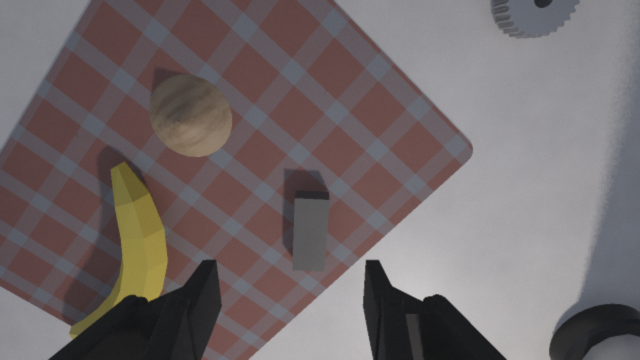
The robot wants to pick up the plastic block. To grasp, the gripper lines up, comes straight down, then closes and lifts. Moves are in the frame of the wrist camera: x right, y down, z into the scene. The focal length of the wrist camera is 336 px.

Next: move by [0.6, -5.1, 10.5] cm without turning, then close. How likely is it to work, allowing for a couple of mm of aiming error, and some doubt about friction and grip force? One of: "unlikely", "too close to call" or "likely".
unlikely

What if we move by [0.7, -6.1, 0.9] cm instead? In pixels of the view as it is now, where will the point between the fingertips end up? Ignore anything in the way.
[308, 140]

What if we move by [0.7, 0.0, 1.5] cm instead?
[310, 273]

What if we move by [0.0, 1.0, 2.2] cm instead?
[295, 290]
